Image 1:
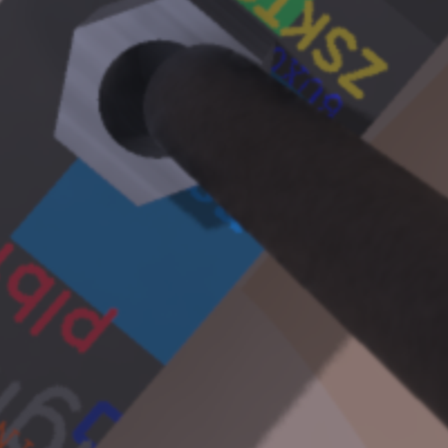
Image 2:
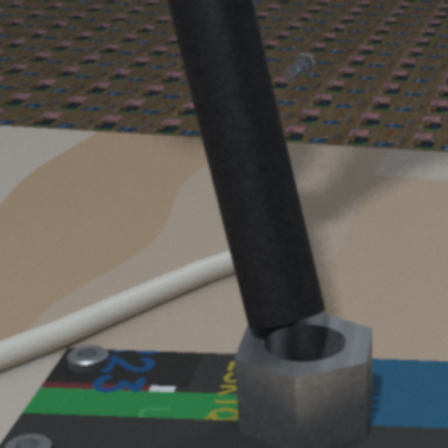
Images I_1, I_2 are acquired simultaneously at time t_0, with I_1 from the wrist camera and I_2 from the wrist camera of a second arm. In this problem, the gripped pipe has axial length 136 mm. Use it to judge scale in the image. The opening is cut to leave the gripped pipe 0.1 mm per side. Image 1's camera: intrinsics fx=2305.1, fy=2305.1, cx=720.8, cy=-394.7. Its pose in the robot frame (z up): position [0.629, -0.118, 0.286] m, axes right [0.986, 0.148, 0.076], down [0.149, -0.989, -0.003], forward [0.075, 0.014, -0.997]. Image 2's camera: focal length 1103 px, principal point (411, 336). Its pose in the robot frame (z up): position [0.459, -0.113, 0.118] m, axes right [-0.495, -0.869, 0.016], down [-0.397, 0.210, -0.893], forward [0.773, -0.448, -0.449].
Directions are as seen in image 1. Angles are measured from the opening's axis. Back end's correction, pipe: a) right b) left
b
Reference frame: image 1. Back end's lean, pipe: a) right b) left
a
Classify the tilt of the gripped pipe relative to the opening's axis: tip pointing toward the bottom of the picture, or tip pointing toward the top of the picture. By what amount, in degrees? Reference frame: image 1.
1 deg down
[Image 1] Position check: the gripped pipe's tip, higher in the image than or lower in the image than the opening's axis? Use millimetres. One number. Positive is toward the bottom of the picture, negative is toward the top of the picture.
0
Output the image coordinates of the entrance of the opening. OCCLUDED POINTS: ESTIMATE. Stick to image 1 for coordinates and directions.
(158, 99)
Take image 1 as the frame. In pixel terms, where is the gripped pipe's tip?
(202, 102)
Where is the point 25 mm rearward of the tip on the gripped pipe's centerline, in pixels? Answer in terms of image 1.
(260, 150)
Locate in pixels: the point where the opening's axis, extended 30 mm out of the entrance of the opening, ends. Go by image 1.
(103, 167)
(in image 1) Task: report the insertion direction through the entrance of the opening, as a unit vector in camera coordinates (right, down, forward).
[-0.08, 0.00, 1.00]
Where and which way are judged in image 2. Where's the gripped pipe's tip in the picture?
(287, 317)
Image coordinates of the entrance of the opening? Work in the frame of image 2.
(305, 342)
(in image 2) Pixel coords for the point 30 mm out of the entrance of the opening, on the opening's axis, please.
(299, 152)
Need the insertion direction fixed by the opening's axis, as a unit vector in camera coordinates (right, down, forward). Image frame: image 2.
[-0.02, 0.89, 0.45]
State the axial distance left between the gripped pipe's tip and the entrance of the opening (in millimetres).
2
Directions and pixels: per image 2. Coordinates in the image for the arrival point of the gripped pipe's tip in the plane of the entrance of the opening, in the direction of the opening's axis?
(287, 331)
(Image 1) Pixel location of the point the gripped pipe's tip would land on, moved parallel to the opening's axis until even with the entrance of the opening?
(206, 97)
